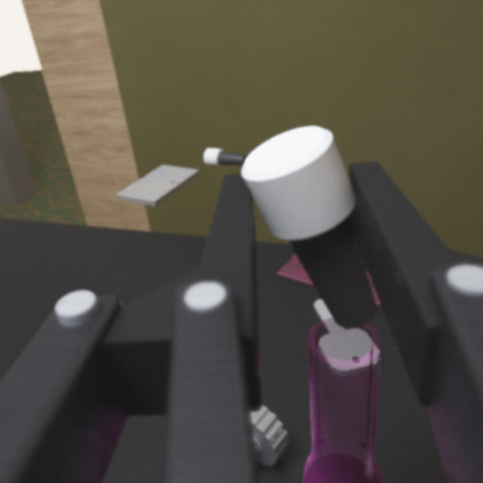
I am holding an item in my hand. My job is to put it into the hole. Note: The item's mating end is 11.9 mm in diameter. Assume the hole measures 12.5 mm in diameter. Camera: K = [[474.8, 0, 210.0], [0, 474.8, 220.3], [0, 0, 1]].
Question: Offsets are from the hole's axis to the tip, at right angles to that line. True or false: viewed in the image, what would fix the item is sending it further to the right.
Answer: False
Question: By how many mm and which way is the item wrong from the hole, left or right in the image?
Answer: 2 mm right
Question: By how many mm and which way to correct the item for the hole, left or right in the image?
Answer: 2 mm left
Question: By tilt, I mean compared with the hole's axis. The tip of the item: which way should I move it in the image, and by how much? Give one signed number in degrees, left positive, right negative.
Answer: 18.4°
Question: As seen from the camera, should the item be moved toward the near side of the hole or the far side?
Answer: far
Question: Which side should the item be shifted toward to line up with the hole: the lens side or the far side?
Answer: the far side
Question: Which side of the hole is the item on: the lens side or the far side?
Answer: the lens side
